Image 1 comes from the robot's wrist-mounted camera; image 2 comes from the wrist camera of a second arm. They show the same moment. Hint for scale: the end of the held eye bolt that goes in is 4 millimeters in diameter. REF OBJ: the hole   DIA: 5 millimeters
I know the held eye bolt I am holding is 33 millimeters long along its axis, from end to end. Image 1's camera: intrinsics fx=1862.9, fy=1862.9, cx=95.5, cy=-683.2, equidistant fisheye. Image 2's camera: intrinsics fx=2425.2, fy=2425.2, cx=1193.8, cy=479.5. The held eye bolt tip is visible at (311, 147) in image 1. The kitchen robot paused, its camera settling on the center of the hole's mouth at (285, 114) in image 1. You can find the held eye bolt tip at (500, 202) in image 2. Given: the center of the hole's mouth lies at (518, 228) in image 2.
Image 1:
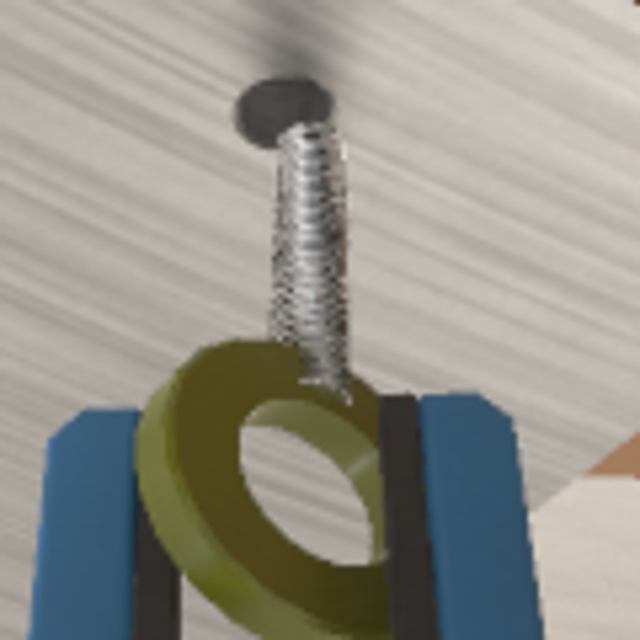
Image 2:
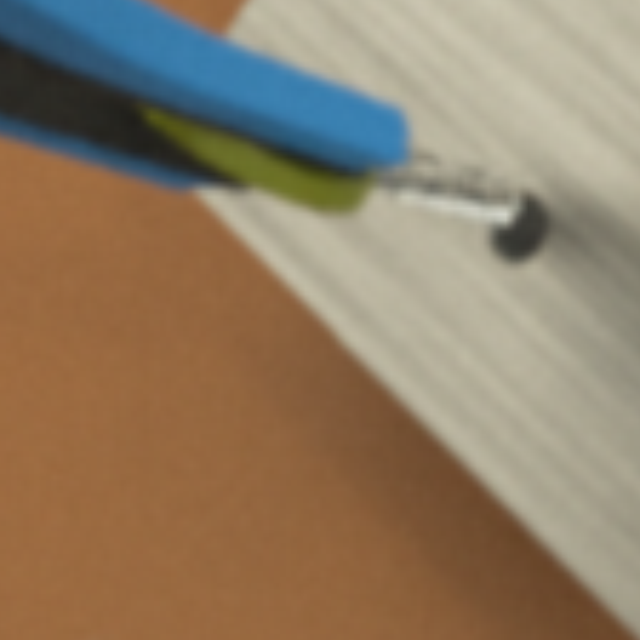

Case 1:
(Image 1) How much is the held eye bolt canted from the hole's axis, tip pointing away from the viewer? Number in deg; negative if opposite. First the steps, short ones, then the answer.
Tip at (311, 147)
30 mm back along its center line: (305, 577)
If it were straight, that would be at (334, 599)
The difference has a component of 21.9 px toward the viewer
At about 11.98 px/mm, that's 21.9 / 11.98 = 1.8 mm
Its rear end leans asin(1.8 / 30) = 3° that way, so its tip points away from the viewer
Final answer: +3

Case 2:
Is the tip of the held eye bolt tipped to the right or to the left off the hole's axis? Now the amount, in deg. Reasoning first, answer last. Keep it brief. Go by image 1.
Tip at (311, 147)
30 mm back along its center line: (305, 577)
If it were straight, that would be at (334, 599)
The difference has a component of 27.6 px to the left
At about 23.73 px/mm, that's 27.6 / 23.73 = 1.2 mm
Its rear end leans asin(1.2 / 30) = 2° that way, so its tip points to the right
Final answer: Right, 2°

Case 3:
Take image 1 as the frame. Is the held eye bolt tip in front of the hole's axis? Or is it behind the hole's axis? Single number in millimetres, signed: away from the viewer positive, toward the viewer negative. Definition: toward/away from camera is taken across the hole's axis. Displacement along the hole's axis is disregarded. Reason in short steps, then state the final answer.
Image 1: tip at (311, 147), hole at (285, 114)
Image 2: tip at (500, 202), hole at (518, 228)
Let g be the gap along the axis, d the offset away from image 1's camera, and s the offset to the right in image 1
s ≈ 1.3 mm
In image 1 it looks 1.9 mm out along the axis: 0.67 g + 0.74 d - 0.01 s = 1.9
In image 2 it looks -1.4 mm across the axis (down is positive): -0.94 d + 0.34 s = -1.4
Solving: g = 0.7 mm, d = 2.0 mm
Final answer: +2.0
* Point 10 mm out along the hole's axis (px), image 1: (290, 243)
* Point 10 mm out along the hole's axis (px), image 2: (425, 196)
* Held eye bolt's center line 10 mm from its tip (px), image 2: (409, 176)
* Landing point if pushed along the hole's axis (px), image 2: (506, 204)
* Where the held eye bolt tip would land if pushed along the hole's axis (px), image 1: (310, 139)

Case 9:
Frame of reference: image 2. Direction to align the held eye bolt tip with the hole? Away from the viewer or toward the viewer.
Toward
